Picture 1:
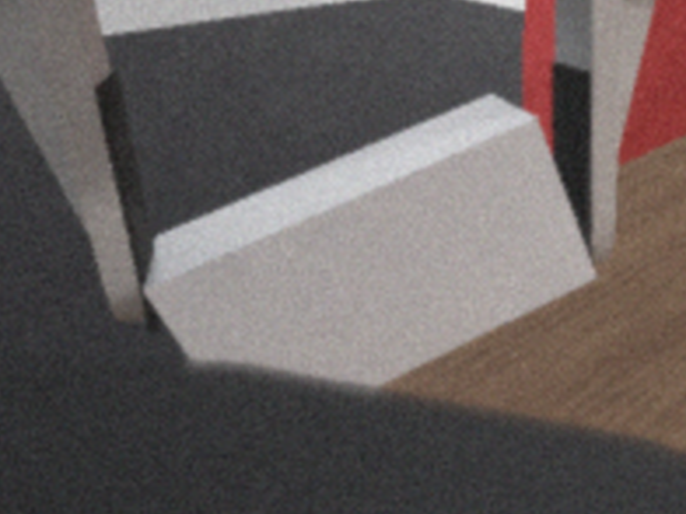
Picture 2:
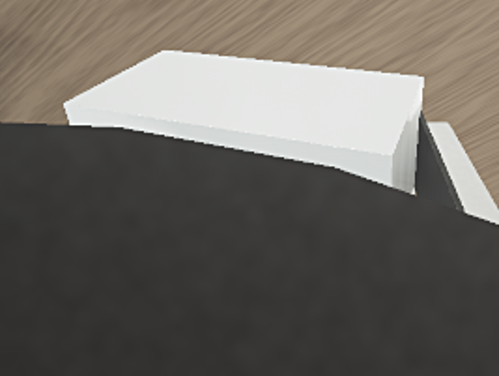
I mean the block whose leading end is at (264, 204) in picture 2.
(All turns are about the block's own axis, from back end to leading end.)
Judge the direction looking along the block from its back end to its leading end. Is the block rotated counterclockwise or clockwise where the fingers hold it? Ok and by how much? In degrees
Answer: clockwise, 20°
